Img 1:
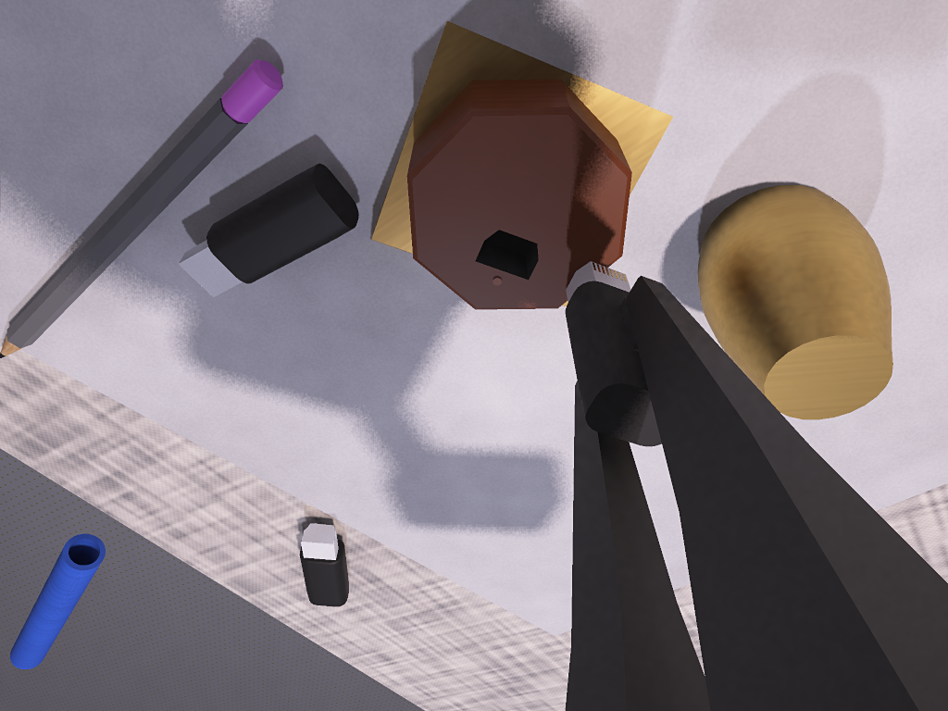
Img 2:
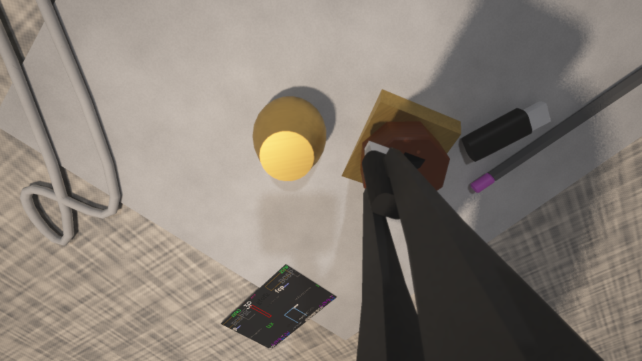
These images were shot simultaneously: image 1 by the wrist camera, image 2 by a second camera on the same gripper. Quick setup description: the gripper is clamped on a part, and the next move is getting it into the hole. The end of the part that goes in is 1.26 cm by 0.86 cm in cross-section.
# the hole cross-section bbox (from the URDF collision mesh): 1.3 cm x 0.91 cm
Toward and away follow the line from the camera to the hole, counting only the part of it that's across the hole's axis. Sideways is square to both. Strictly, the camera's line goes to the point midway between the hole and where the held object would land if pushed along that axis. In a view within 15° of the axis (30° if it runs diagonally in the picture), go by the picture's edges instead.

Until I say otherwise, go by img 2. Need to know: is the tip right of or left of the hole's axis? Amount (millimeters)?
15 mm left
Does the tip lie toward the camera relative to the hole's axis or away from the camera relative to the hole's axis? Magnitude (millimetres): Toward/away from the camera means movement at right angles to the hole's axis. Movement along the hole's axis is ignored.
15 mm toward
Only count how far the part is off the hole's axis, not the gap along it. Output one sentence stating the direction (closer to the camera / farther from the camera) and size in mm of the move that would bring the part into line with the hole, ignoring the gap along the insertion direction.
Move it 15 mm farther from the camera.
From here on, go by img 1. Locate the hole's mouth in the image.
[510, 253]
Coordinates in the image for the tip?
[599, 283]
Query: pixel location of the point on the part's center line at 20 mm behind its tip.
[612, 331]
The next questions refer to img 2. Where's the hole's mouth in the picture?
[411, 162]
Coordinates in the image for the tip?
[375, 151]
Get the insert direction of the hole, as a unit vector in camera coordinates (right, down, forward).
[0.01, -0.57, 0.82]
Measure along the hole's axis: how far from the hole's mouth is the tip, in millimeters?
0 mm
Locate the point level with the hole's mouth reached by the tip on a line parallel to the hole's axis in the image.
[375, 150]
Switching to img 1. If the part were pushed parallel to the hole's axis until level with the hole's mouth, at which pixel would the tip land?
[599, 282]
